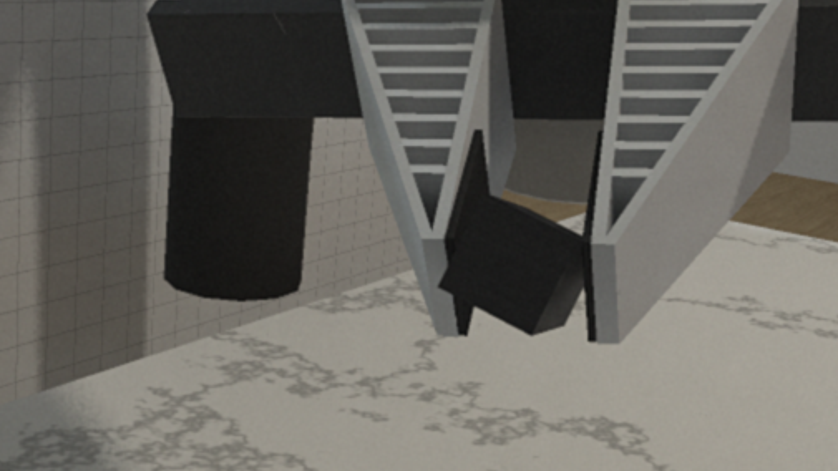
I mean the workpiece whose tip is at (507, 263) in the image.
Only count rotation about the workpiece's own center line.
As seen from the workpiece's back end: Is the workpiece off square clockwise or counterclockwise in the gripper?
Counterclockwise
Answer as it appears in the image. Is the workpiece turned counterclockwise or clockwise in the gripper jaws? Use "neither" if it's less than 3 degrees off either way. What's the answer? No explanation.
Clockwise
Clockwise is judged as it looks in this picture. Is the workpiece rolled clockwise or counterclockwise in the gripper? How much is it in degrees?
25 degrees clockwise
